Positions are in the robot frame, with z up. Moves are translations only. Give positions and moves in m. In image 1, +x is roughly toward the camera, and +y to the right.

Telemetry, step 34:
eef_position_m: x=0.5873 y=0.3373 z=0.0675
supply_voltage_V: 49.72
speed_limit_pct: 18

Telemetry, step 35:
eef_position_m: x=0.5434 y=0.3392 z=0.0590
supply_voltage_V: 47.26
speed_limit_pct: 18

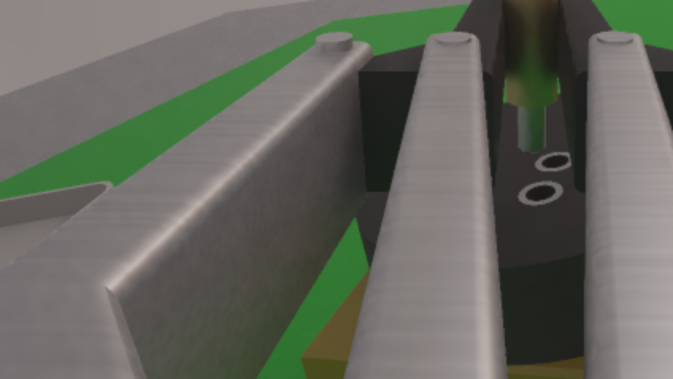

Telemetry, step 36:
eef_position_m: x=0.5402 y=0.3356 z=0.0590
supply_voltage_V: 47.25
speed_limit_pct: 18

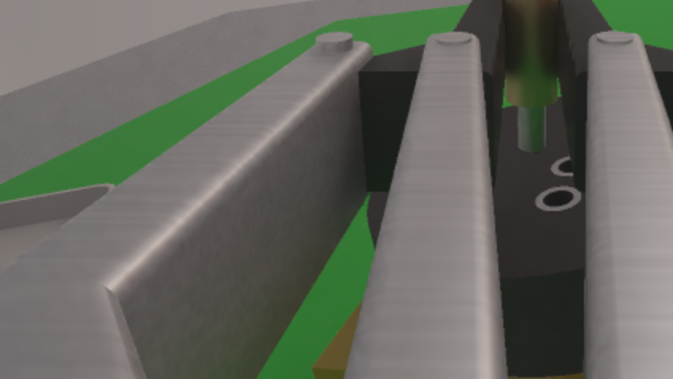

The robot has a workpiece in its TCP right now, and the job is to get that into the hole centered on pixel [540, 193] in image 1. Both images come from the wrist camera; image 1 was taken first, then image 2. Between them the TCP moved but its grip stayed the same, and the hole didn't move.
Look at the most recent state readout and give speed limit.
18%
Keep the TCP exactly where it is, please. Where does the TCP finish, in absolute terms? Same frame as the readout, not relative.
x=0.5402 y=0.3356 z=0.0590
